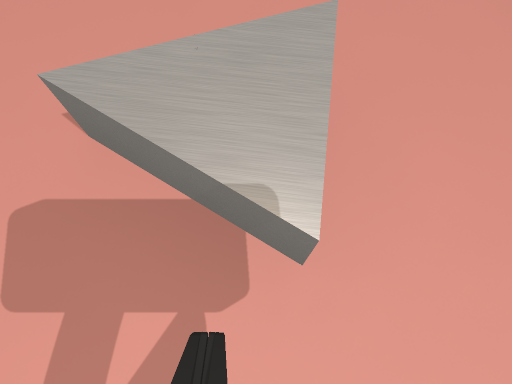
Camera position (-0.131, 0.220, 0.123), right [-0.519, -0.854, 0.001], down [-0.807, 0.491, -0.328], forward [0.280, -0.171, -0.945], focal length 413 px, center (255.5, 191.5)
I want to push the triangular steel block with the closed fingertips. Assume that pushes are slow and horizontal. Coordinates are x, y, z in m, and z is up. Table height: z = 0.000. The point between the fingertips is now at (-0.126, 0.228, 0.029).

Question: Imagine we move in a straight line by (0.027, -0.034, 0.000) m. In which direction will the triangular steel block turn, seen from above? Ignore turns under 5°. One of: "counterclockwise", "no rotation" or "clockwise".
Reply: counterclockwise

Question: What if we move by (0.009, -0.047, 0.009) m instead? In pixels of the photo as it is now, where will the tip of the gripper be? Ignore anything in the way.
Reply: (371, 182)

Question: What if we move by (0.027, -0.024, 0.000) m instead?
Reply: (242, 183)

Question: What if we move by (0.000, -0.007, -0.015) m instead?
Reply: (239, 322)

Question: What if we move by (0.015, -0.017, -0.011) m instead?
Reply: (242, 249)
